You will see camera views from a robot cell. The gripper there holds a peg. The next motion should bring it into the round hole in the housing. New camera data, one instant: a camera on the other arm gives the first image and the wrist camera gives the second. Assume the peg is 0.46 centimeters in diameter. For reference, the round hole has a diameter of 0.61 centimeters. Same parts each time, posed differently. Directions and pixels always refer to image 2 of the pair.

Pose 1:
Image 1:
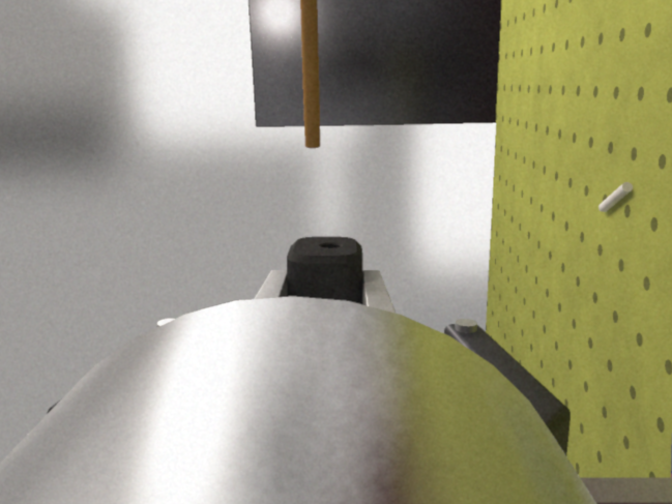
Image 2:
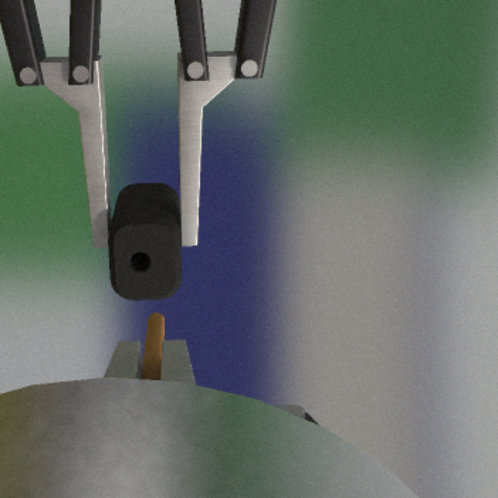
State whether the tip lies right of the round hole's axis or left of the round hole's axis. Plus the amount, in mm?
right, 6 mm
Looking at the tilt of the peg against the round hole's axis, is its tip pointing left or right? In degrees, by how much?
right, 1°
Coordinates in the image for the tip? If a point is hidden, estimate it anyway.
(156, 320)
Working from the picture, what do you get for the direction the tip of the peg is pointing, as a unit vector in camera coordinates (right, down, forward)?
[0.03, -0.24, 0.97]

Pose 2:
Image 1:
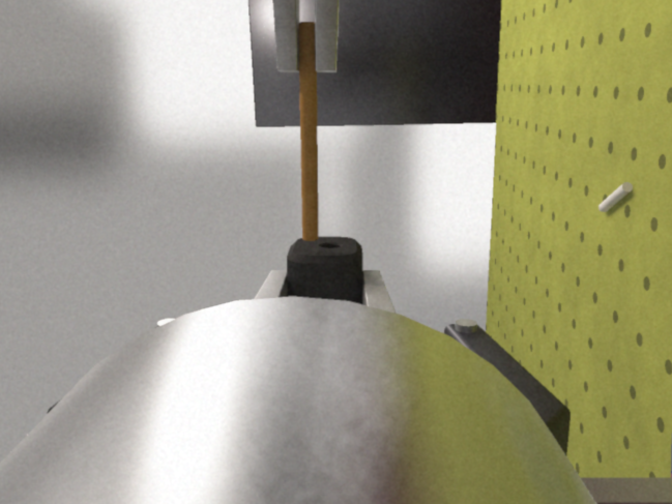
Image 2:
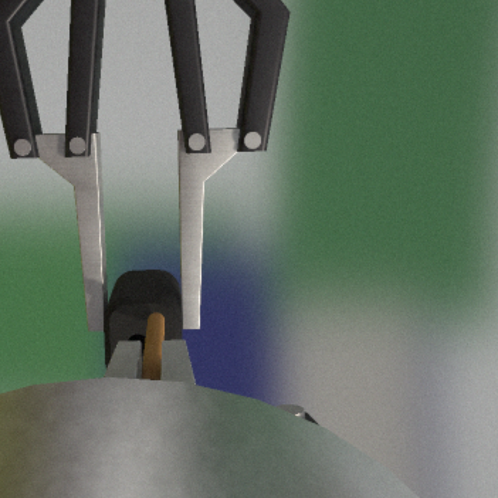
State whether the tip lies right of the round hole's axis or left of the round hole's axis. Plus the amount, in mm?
right, 4 mm
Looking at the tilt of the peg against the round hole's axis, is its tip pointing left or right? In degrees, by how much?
0°
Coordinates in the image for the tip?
(156, 320)
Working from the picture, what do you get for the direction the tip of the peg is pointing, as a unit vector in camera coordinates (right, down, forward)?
[0.03, -0.24, 0.97]

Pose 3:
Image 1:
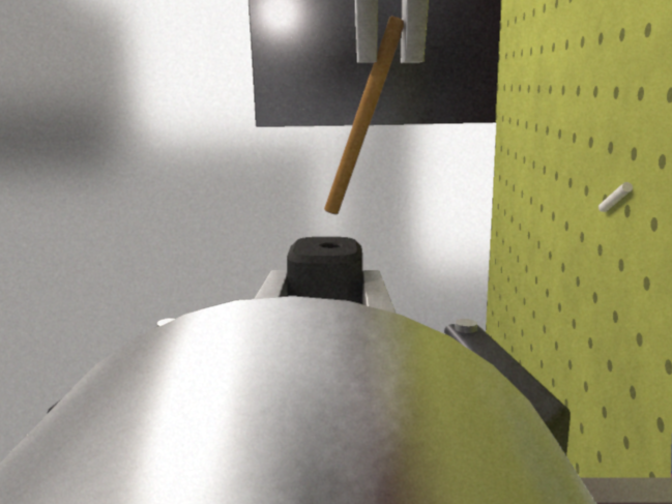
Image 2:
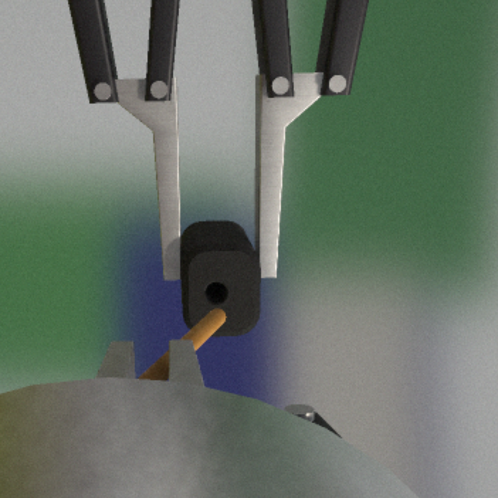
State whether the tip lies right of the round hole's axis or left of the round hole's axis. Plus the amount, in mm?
0 mm
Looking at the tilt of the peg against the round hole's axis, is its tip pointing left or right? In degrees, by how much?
right, 19°
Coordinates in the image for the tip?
(218, 316)
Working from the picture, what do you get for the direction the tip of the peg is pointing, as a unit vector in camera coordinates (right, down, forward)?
[0.35, -0.26, 0.90]

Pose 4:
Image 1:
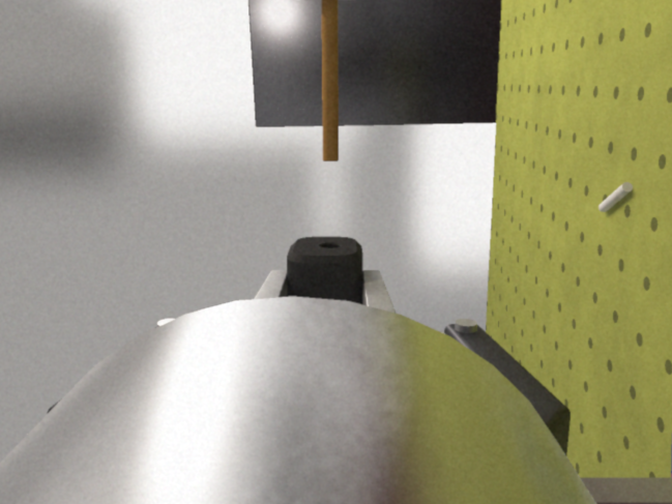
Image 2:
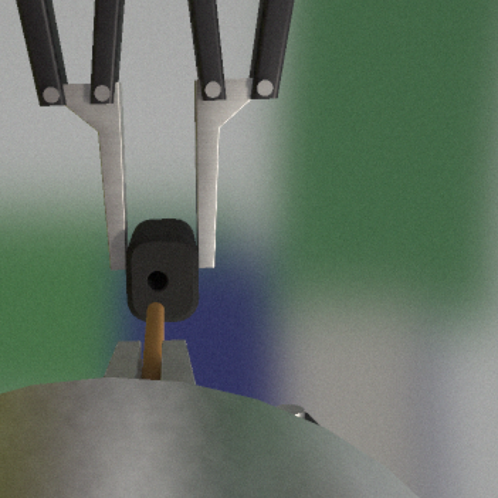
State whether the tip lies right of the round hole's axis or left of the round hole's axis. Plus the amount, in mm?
0 mm
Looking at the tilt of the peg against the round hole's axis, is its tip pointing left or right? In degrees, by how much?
0°
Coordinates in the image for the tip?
(155, 310)
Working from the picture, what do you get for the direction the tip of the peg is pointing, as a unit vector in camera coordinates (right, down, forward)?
[0.03, -0.30, 0.95]

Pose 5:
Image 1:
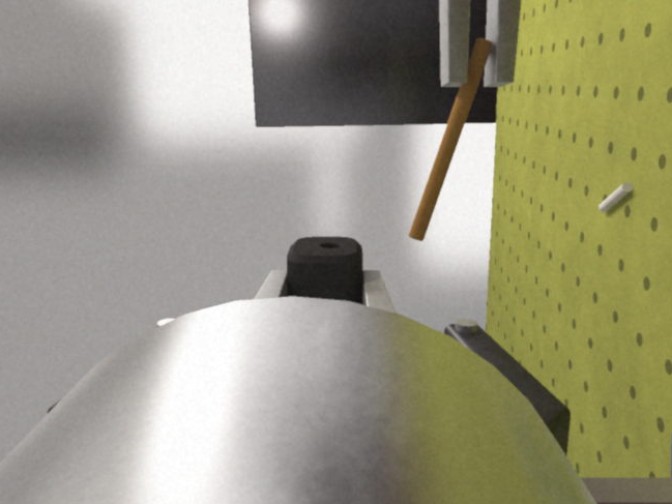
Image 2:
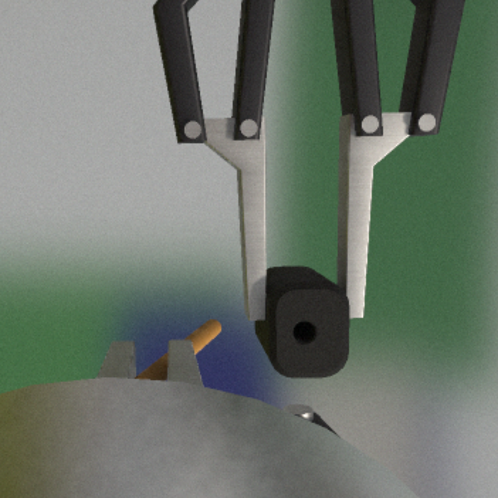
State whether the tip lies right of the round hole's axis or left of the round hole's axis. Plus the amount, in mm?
left, 25 mm
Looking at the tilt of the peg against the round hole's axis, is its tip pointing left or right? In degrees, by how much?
right, 18°
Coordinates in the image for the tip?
(213, 327)
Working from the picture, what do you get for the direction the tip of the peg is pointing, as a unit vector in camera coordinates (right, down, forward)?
[0.33, -0.20, 0.92]
